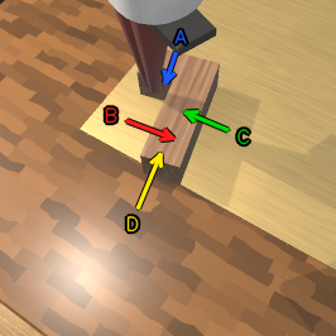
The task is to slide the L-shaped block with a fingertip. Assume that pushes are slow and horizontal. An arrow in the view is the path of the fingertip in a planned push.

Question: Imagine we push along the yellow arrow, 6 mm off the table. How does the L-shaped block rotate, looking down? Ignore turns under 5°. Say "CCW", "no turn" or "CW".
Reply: no turn
